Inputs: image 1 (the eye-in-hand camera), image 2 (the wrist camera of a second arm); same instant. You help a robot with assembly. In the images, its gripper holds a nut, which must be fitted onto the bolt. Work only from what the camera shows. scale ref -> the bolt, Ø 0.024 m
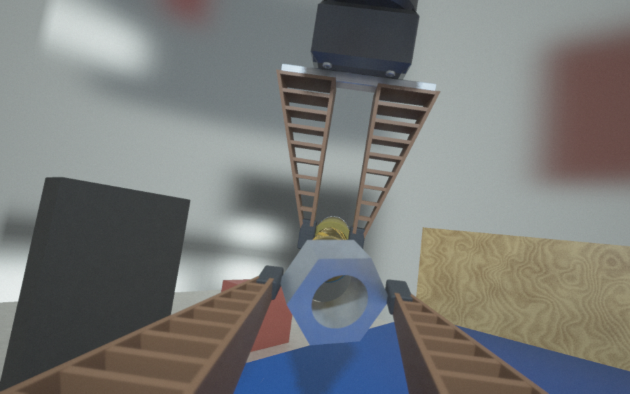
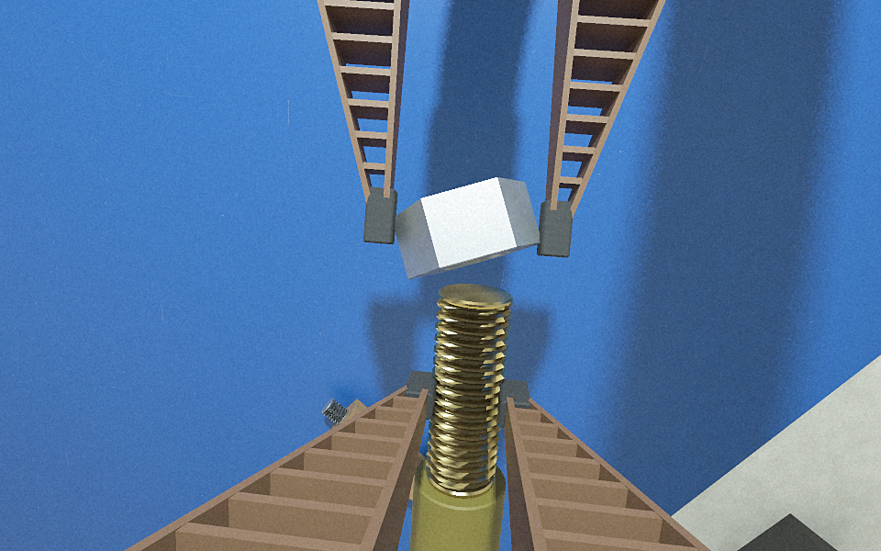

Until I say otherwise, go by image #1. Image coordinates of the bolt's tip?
x=327, y=259

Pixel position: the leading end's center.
x=326, y=278

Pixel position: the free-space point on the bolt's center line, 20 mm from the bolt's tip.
x=326, y=267

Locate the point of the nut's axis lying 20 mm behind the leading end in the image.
x=340, y=301

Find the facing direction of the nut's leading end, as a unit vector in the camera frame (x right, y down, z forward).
[-0.23, -0.24, 0.94]

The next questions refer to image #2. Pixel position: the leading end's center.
x=475, y=261

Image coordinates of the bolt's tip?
x=475, y=292

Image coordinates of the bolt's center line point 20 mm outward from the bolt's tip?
x=481, y=227

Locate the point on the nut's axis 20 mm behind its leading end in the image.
x=458, y=201

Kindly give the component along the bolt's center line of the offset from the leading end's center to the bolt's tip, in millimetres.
8 mm

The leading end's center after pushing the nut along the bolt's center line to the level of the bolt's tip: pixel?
x=472, y=286

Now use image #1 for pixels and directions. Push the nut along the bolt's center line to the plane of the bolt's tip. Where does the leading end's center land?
x=327, y=275

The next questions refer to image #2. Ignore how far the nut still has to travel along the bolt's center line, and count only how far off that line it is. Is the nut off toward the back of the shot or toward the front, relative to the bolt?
Toward the back

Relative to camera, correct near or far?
Near

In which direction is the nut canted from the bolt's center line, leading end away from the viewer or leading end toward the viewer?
Toward
